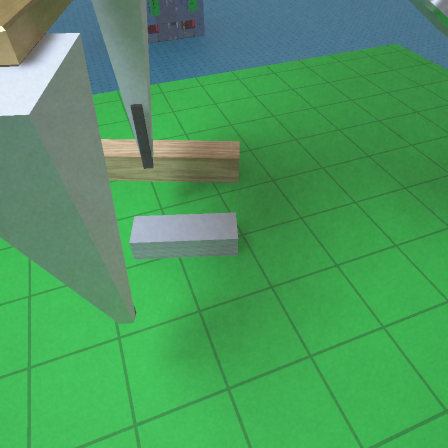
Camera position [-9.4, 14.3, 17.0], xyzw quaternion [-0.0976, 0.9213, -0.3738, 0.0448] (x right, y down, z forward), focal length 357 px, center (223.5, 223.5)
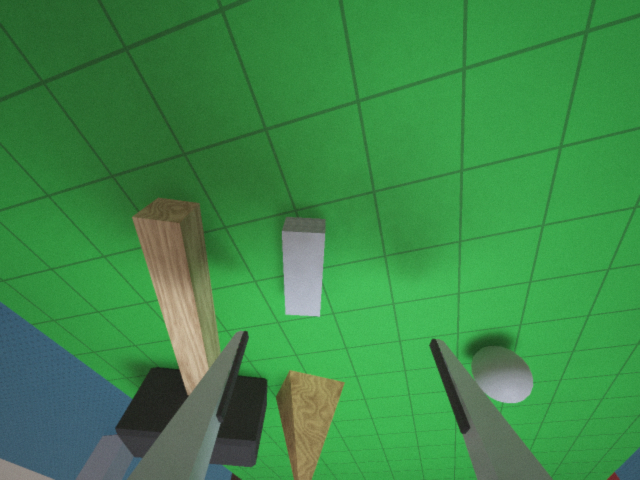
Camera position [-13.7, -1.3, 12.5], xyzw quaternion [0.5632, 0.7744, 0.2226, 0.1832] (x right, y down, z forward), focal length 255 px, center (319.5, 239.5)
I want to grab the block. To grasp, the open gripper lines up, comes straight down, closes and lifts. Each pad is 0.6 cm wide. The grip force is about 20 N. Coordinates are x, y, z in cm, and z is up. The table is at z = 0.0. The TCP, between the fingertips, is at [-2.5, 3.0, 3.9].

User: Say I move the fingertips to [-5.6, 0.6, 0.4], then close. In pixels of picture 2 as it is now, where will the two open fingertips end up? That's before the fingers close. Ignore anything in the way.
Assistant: [232, 241] and [402, 247]

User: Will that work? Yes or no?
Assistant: Yes
